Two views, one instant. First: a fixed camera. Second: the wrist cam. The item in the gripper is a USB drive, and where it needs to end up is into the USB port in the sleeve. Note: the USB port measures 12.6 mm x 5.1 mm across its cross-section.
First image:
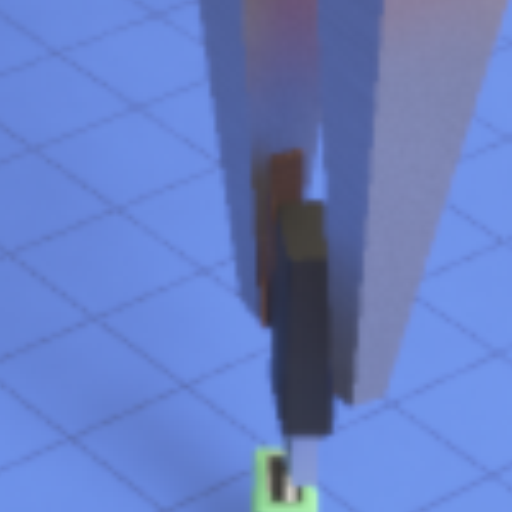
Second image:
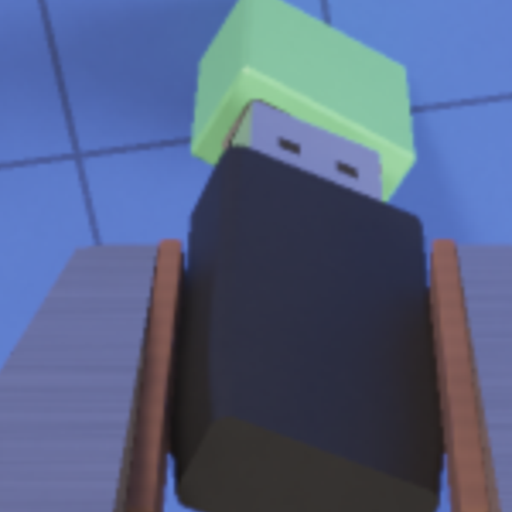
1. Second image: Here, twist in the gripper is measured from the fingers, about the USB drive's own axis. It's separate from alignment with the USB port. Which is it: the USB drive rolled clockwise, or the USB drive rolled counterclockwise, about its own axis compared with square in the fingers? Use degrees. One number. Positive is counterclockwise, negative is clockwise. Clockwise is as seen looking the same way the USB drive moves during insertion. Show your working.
Across its leading end, its midline runs from [242, 119] to [369, 171]
Square in the fingers, that would run from [236, 146] to [376, 145]
So it's rolled about 25° clockwise
Final answer: -25
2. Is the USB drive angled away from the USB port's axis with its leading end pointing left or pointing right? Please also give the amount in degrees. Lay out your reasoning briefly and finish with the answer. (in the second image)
Leading end at [306, 146]
30 mm back along its center line: [307, 347]
If it were straight, that would be at [306, 336]
The difference has a component of 0.8 px right
At about 13.83 px/mm, that's 0.8 / 13.83 = 0.1 mm
Its back end leans asin(0.1 / 30) = 0° that way
Final answer: 0°
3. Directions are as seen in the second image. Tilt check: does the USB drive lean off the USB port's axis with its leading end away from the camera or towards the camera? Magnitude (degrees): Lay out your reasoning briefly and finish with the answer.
If it were straight, the USB drive would be seen about 27° from end-on
It's seen about 29° from end-on
Its back end leans 29 - 27 = 2° away from the camera, so its leading end points towards the camera
Final answer: Towards, 2°
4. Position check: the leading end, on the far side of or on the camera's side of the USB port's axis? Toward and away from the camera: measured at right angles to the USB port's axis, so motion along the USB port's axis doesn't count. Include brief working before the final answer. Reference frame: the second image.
The second image: leading end at [306, 146], USB port at [302, 157]
The first image: leading end at [299, 465], USB port at [285, 479]
Let g be the gap along the axis, d the offset away from the second image's camera, and s the offset to the right in the second image
s ≈ 0.3 mm
In the second image it looks -0.9 mm out along the axis: 0.46 g + 0.89 d = -0.9
In the first image it looks 2.5 mm out along the axis: 0.8 g - 0.34 d - 0.5 s = 2.5
Solving: g = 2.4 mm, d = -2.2 mm
Final answer: Camera's side
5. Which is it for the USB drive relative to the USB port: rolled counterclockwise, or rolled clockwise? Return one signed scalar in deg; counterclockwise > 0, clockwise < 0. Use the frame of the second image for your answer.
+5
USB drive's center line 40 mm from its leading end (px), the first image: [306, 266]
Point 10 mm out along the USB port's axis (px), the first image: [288, 430]
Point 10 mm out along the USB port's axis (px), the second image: [302, 213]
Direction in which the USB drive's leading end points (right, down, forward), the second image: [0.00, -0.48, 0.88]
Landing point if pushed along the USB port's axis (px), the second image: [306, 133]
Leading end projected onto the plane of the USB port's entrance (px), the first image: [298, 476]
